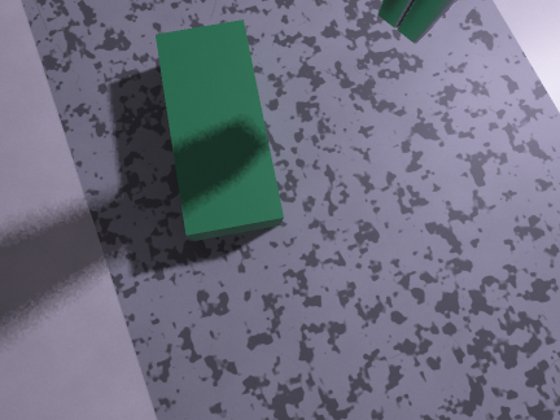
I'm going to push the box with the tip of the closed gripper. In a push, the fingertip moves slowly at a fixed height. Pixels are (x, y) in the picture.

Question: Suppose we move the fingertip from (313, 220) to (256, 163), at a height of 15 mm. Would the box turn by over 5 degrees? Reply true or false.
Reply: true
